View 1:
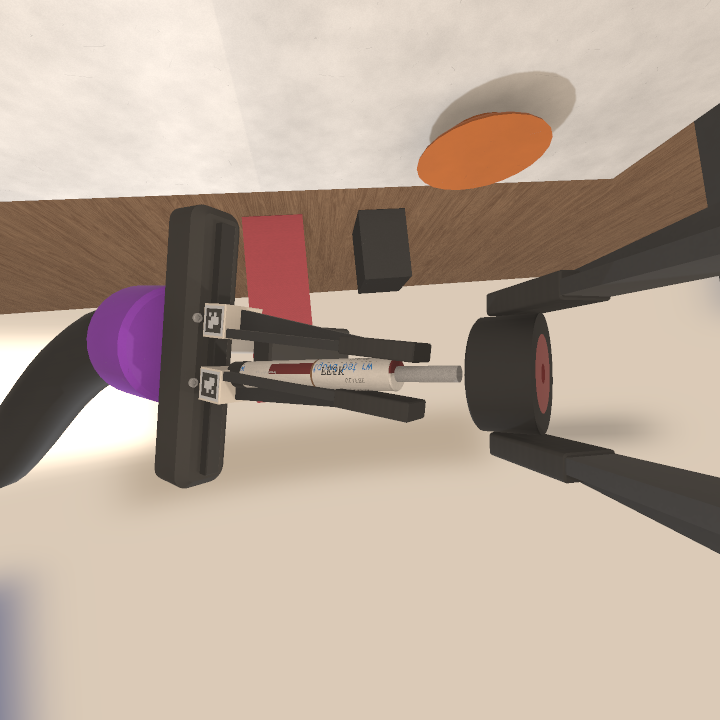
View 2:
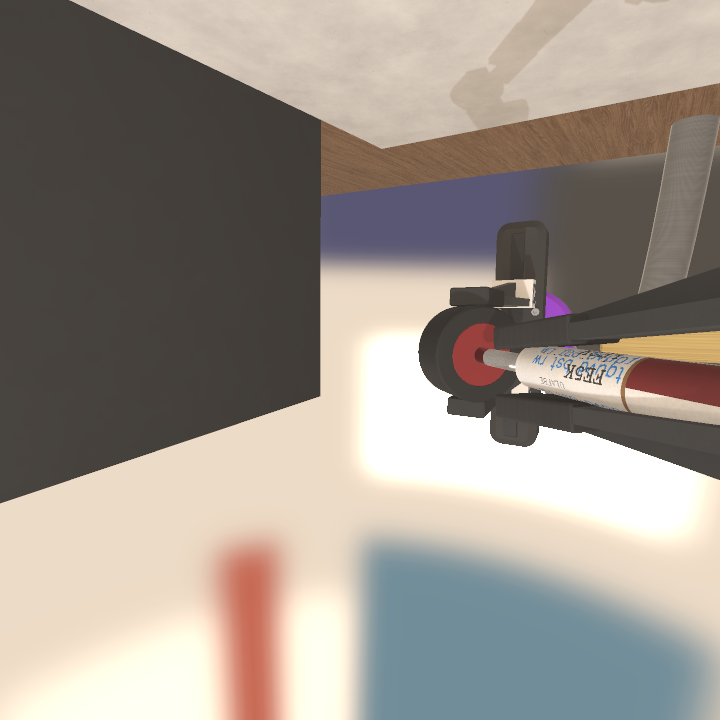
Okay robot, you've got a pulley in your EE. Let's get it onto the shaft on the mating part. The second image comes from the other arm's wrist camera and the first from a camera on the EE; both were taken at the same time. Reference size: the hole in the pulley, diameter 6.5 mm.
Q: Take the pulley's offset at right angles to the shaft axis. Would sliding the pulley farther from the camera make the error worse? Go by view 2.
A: Yes

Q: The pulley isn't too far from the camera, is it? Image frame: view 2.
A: Yes, it is.

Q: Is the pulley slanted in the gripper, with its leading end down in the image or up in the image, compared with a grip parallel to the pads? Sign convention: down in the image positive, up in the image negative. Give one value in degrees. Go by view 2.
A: 0
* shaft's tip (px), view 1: (459, 373)
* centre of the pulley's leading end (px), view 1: (482, 373)
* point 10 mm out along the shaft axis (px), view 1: (487, 373)
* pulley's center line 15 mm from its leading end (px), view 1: (529, 373)
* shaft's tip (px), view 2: (490, 357)
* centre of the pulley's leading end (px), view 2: (482, 354)
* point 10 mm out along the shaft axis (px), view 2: (476, 354)
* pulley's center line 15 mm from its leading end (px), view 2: (463, 351)
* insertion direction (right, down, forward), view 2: [0.22, 0.11, -0.97]
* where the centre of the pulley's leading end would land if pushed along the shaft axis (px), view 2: (494, 357)
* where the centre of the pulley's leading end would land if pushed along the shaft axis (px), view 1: (457, 373)

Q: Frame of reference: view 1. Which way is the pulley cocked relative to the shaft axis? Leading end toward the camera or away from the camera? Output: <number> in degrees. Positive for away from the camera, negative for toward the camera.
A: 0
